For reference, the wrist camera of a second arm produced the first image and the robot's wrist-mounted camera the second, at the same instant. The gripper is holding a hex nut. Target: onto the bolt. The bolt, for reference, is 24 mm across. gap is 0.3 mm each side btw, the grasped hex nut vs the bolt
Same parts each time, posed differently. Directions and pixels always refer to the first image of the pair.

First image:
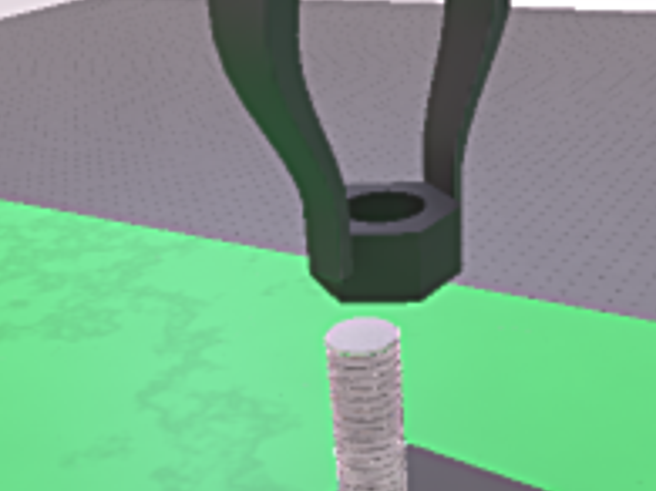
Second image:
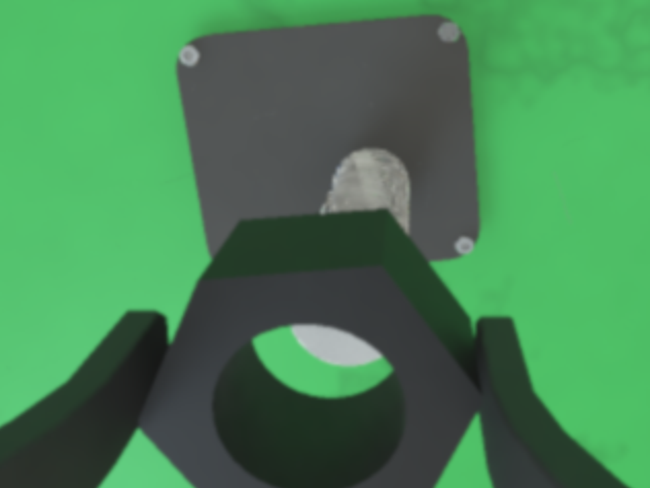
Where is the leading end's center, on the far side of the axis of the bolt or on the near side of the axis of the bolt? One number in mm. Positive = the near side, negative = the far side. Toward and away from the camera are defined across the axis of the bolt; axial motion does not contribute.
6
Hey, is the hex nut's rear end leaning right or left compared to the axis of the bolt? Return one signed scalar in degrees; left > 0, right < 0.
0

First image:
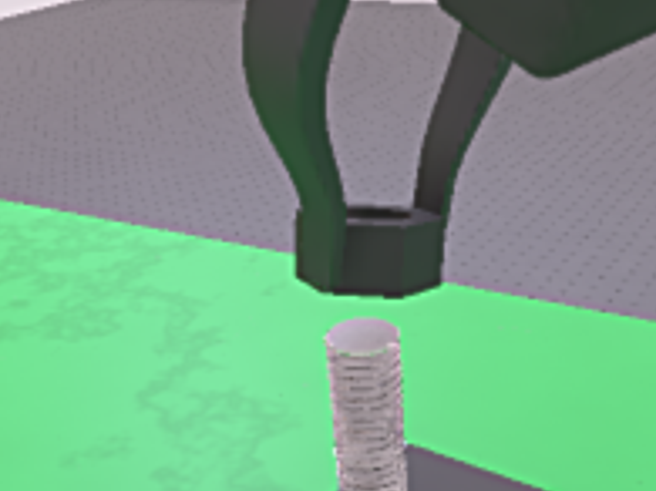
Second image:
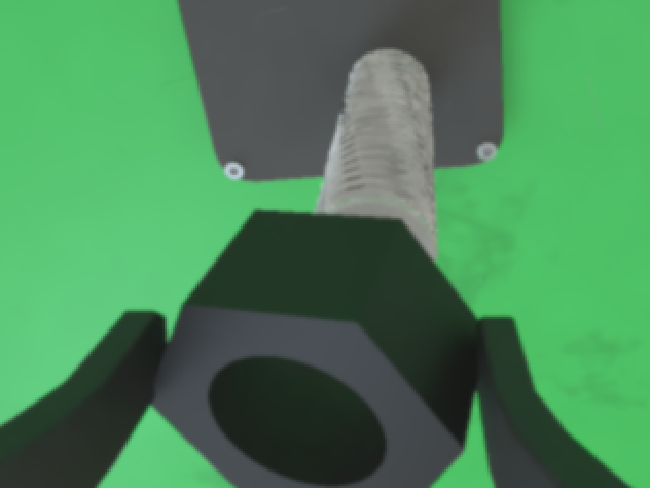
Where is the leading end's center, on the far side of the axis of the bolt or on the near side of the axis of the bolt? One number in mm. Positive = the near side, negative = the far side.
-2
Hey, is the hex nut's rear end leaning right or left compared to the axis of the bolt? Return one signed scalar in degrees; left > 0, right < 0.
-6

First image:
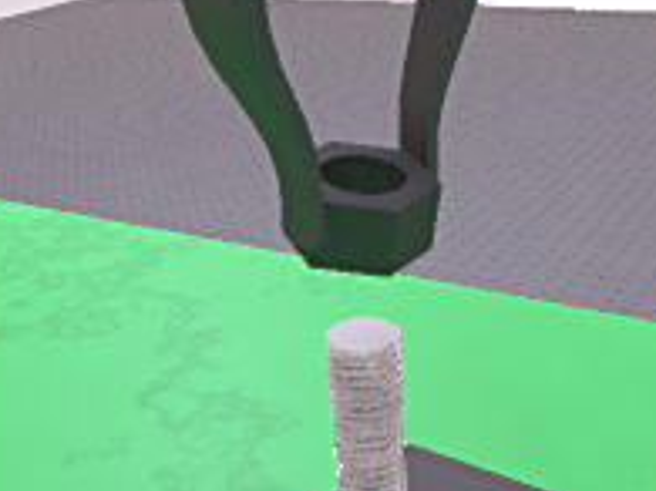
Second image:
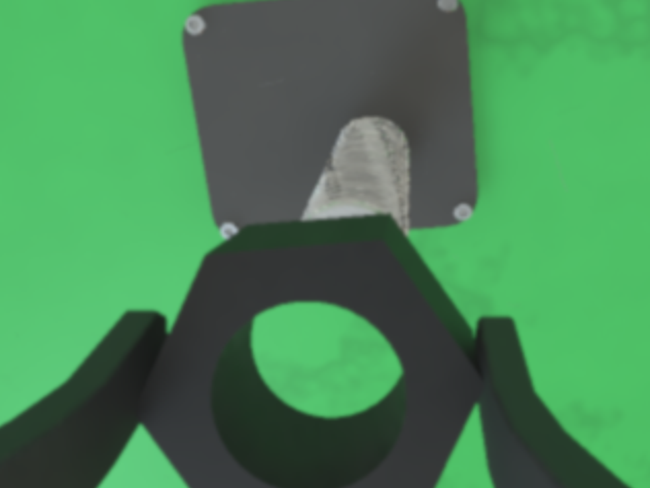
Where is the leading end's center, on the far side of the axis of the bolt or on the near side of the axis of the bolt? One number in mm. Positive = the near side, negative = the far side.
0
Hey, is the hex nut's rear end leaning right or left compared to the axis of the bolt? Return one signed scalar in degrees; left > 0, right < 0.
-8

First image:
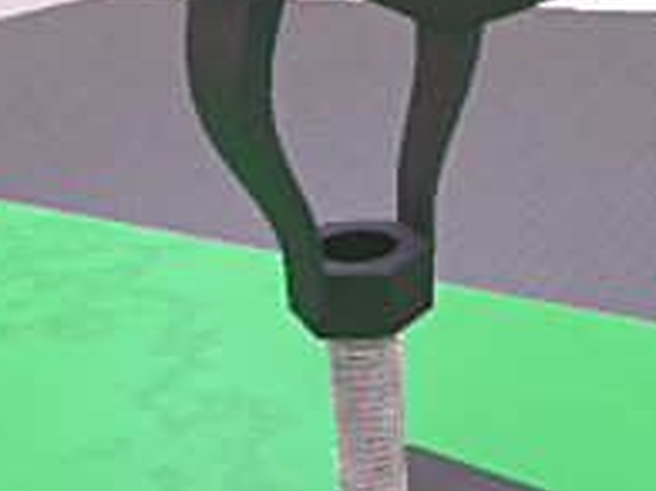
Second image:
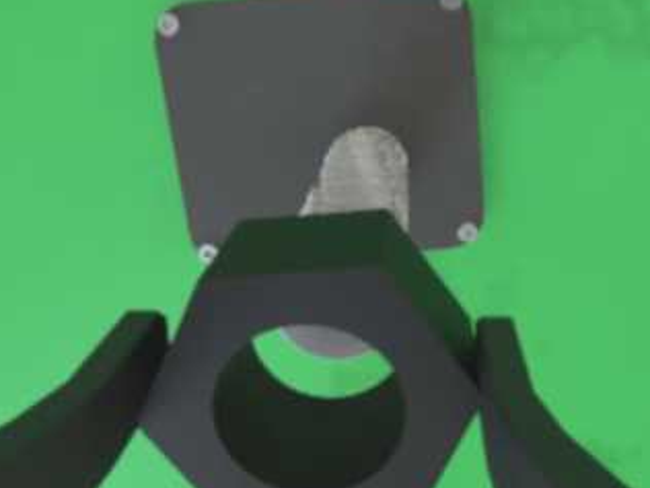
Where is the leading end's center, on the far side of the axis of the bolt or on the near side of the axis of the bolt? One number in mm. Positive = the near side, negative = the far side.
0
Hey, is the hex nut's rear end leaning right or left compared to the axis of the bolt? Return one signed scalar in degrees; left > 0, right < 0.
0

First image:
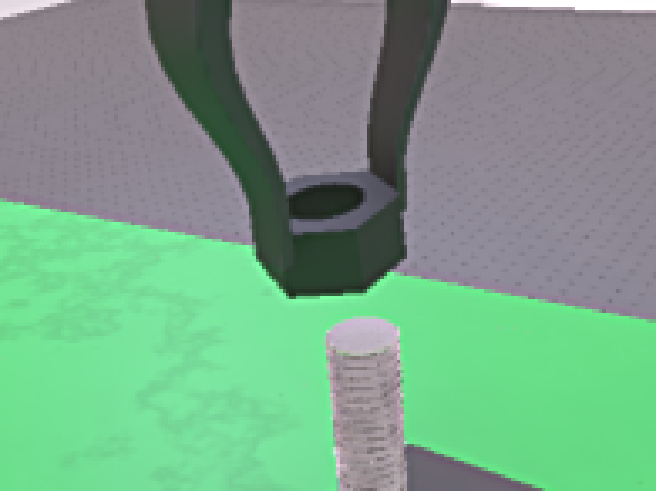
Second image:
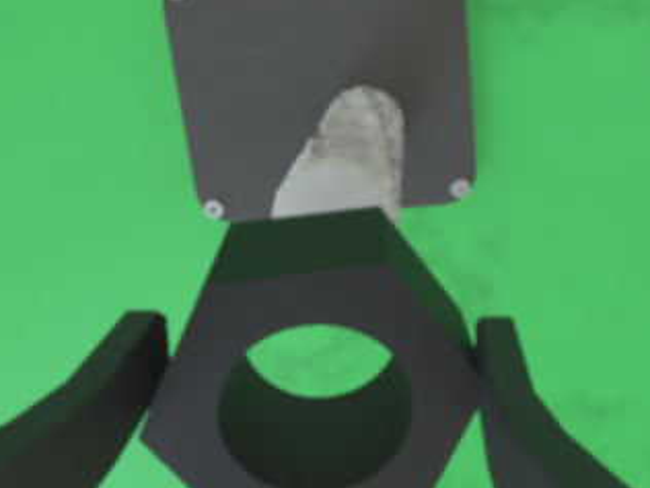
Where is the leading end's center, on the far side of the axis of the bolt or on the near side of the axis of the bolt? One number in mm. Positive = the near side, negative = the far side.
-6
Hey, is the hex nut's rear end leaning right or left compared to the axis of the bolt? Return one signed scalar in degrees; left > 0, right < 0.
4

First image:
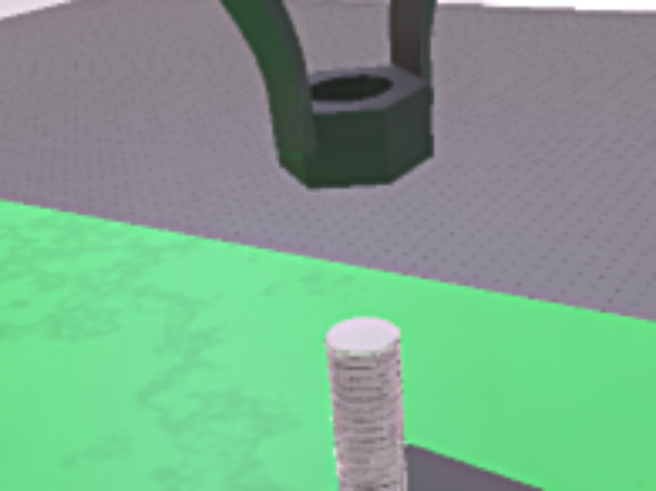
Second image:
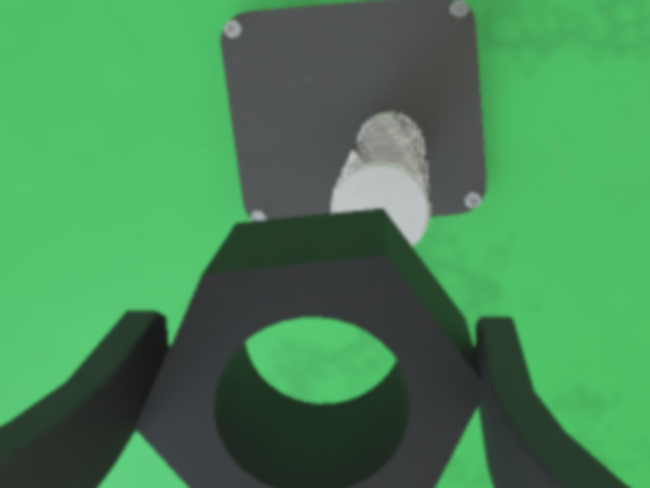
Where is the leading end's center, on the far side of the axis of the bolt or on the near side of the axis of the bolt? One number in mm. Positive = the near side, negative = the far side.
-7
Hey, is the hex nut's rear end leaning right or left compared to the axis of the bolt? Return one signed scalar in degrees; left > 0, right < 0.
2
